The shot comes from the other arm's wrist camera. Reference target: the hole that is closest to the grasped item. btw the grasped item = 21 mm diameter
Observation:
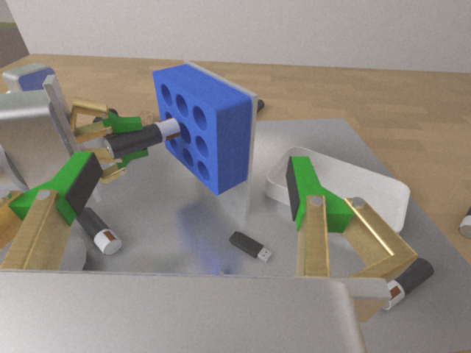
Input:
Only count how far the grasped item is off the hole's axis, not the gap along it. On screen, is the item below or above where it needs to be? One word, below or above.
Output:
above
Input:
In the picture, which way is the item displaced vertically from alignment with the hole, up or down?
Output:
Up
